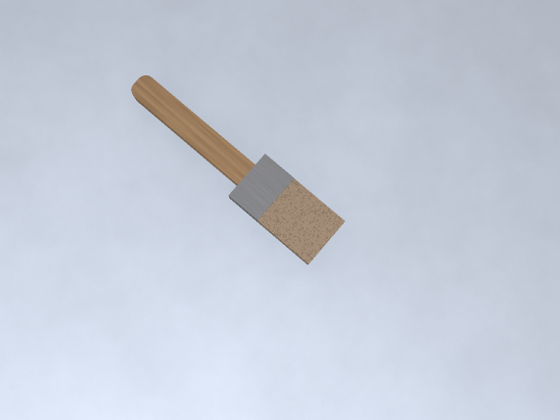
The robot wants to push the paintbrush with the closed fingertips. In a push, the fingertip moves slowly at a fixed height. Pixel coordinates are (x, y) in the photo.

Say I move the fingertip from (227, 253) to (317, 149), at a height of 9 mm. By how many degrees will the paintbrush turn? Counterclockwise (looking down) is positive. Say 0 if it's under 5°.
41
